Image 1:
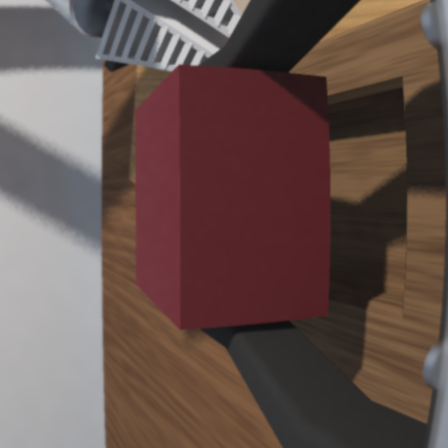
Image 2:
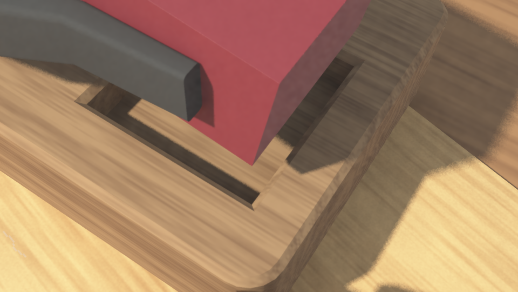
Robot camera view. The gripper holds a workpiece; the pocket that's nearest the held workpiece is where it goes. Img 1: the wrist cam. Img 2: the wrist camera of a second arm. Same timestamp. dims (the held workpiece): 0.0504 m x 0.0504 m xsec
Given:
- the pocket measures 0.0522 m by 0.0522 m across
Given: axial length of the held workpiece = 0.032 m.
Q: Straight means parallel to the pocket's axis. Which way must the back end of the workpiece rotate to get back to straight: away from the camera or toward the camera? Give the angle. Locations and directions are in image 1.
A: Toward the camera, 8°
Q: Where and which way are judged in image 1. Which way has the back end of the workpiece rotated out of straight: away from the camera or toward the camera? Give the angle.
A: Away from the camera, 8°
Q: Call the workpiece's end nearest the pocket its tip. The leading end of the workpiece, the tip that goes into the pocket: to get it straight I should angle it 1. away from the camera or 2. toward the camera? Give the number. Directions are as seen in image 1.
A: 1
